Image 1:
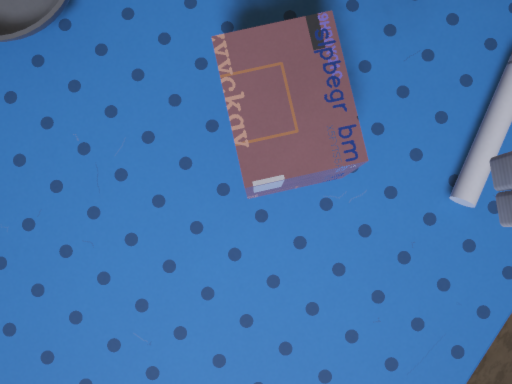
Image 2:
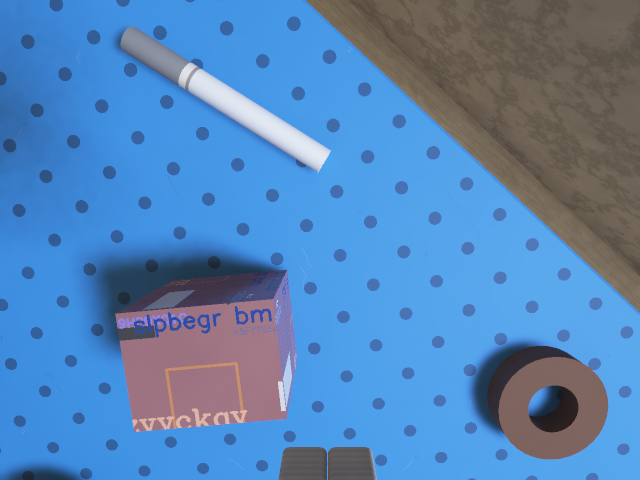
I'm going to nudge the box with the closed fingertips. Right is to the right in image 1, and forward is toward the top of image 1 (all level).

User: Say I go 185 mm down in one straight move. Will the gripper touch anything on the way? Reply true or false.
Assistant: false
